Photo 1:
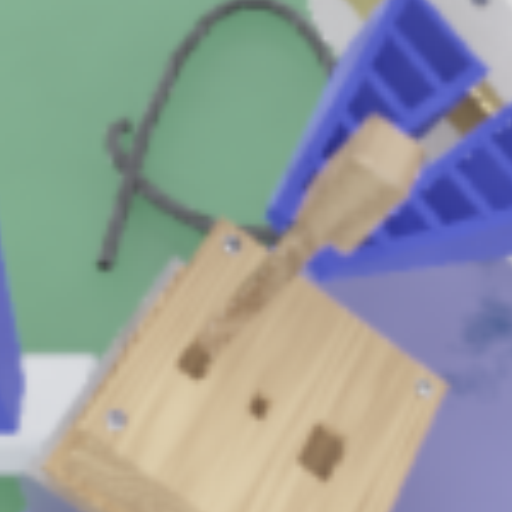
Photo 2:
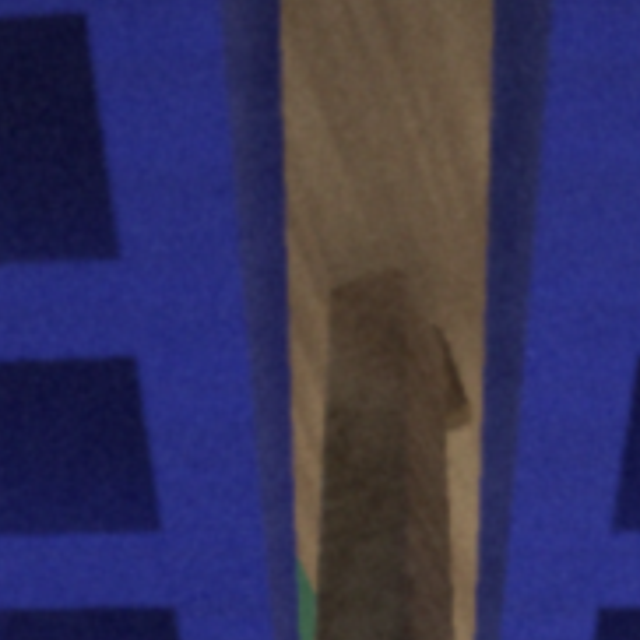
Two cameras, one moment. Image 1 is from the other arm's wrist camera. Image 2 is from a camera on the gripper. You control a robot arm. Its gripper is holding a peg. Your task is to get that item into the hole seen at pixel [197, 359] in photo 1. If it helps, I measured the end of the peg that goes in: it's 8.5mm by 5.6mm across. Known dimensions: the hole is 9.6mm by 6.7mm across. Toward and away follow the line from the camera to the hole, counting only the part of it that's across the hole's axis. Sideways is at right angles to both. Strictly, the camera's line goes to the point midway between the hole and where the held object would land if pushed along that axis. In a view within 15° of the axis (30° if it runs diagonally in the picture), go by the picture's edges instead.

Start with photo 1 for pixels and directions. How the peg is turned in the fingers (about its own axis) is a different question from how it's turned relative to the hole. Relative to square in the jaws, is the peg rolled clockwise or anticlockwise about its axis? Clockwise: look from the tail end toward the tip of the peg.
Anticlockwise
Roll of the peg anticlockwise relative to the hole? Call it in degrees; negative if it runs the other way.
+4
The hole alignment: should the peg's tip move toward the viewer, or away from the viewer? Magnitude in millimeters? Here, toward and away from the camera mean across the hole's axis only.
6.4 mm toward
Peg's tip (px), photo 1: x=213, y=335
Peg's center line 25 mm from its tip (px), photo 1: x=262, y=285
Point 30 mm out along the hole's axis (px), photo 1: x=255, y=300
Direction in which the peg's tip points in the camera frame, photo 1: [-0.45, 0.42, 0.79]
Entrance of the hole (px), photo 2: x=412, y=384
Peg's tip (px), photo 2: x=386, y=326
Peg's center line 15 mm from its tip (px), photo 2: x=386, y=457
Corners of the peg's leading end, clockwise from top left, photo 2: x=325, y=290, x=402, y=264, x=446, y=361, x=371, y=384
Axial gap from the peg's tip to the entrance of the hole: 1.7 mm
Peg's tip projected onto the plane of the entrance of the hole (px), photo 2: x=386, y=312
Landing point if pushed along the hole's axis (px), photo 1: x=210, y=338
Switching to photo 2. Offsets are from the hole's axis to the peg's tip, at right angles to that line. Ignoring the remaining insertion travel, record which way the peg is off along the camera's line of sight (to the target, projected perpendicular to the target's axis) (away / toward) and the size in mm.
Toward, 6.2 mm
